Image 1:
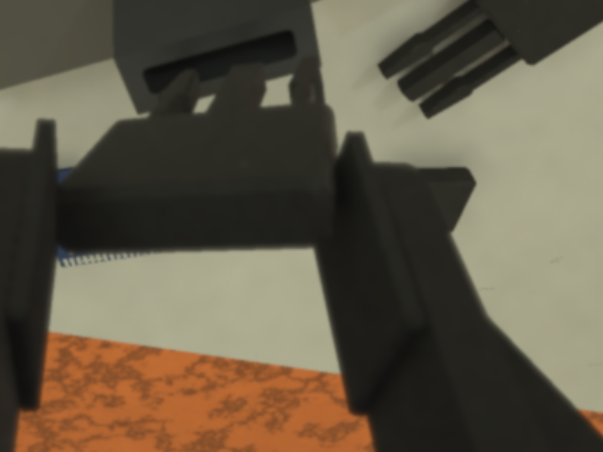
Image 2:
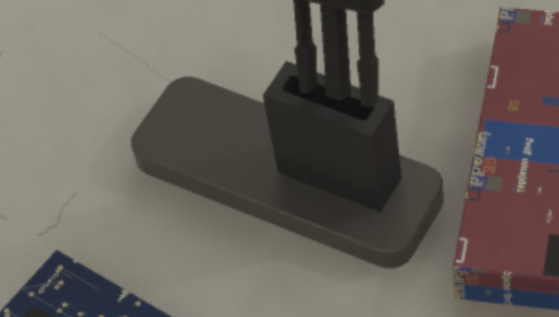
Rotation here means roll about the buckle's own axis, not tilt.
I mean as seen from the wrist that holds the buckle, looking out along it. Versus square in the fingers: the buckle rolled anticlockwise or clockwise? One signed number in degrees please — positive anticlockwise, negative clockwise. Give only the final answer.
+14

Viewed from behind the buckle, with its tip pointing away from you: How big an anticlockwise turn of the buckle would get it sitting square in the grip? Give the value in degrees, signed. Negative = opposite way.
-14

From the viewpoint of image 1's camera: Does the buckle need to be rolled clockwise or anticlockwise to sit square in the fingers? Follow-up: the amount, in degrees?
clockwise, 14 degrees

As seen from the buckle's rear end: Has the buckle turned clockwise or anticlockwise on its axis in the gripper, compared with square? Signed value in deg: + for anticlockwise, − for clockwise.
+14
